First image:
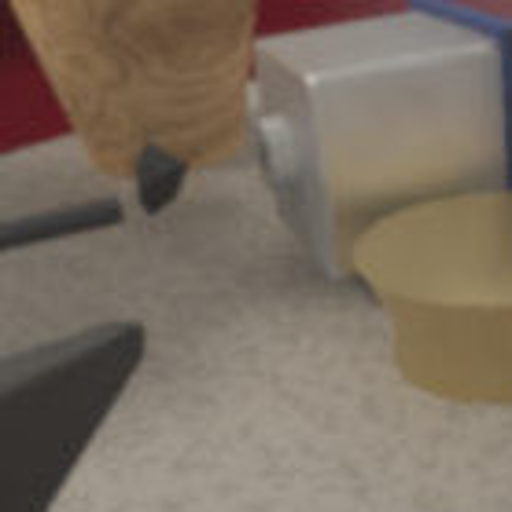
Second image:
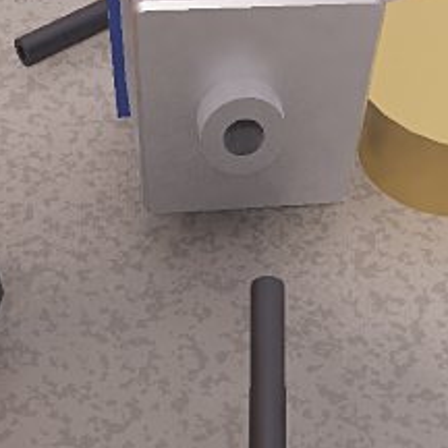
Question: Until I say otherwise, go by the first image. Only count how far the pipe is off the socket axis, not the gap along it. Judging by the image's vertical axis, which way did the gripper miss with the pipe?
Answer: Down

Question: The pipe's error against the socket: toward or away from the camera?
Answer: Away

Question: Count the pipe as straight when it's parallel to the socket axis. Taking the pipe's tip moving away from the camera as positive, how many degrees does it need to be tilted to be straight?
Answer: 9.8°
